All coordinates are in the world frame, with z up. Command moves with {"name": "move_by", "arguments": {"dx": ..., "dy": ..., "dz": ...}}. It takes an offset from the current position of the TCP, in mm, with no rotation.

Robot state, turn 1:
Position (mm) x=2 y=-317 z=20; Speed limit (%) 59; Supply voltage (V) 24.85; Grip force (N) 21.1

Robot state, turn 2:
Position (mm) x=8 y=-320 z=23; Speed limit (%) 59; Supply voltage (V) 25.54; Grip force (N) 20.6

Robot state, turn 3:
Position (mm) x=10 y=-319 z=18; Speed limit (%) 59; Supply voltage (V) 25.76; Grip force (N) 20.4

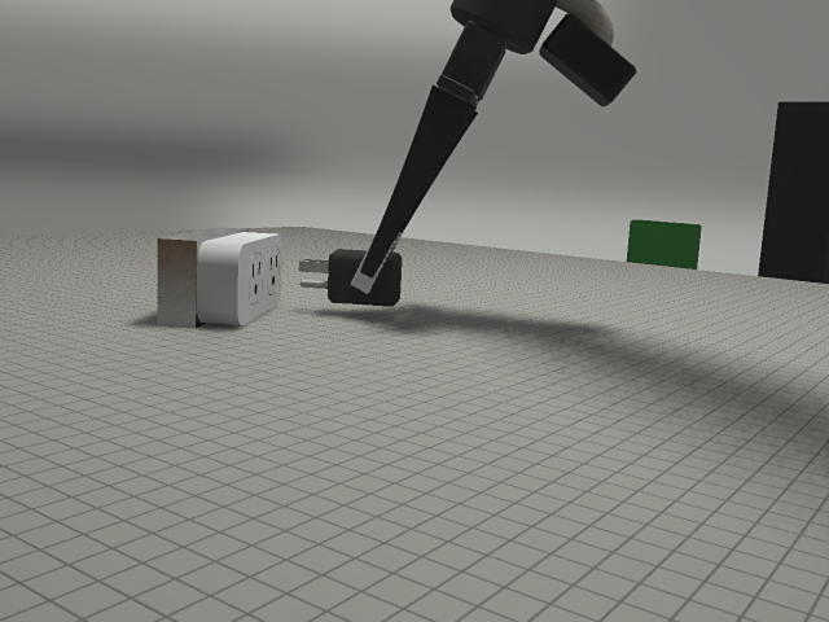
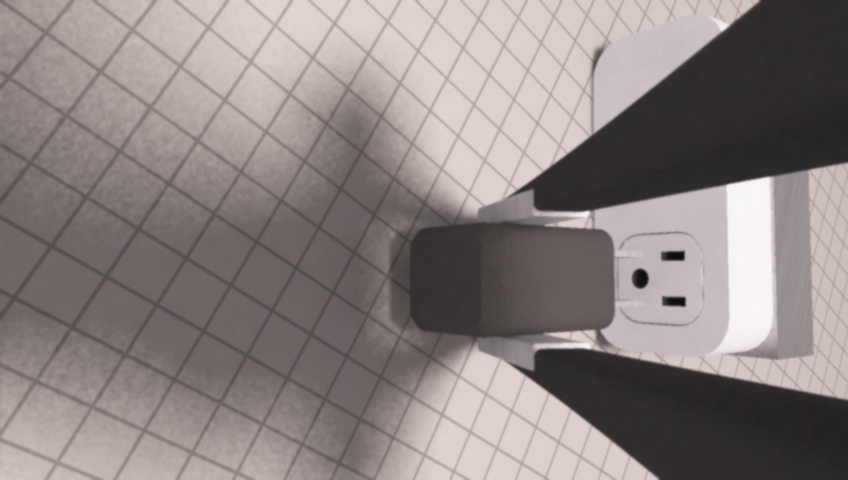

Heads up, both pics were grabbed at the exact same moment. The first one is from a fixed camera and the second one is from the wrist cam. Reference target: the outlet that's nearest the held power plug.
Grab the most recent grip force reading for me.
20.4 N

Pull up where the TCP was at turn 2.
x=8 y=-320 z=23
